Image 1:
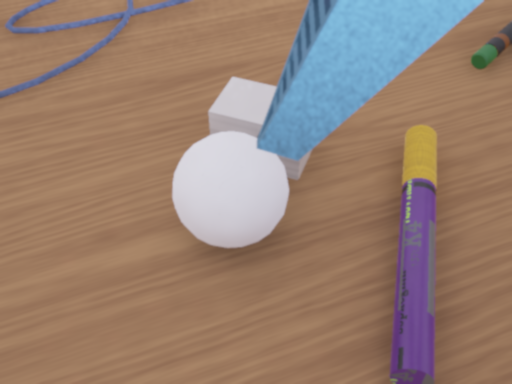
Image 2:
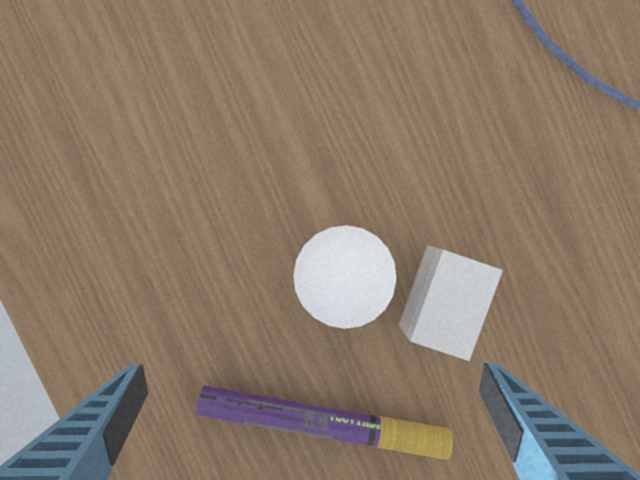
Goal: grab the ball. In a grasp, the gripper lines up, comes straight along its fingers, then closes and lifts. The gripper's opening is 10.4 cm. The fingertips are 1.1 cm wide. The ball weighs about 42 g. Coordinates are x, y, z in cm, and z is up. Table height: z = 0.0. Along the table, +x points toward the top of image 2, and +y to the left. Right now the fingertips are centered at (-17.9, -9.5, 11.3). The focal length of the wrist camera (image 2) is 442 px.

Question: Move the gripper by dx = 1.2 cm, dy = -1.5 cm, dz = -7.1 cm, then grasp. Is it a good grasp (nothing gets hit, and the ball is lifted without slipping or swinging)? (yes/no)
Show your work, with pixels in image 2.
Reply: Open fingertips: (235, 296) and (456, 295)
Their height above the table: 4.2 cm
Way in: clear.
The fingers overlap it by 0.8 cm from their tips.
They meet a corner or a slope.
That's too steep for friction to hold.
Answer: no

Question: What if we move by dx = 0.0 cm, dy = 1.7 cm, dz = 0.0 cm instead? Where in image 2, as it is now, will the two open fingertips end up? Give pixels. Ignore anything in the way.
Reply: (89, 379) and (425, 377)

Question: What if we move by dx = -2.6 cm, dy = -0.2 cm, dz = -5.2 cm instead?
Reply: (198, 391) and (439, 390)
